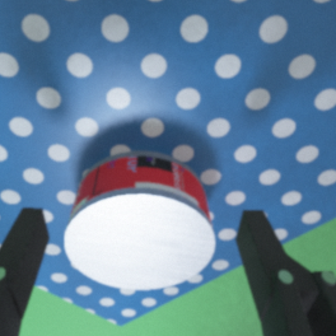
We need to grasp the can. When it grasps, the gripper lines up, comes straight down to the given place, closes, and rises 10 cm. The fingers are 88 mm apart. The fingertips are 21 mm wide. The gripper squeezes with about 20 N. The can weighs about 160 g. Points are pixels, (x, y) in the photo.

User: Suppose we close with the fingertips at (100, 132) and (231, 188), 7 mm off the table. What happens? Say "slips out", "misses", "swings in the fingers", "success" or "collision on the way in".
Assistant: slips out
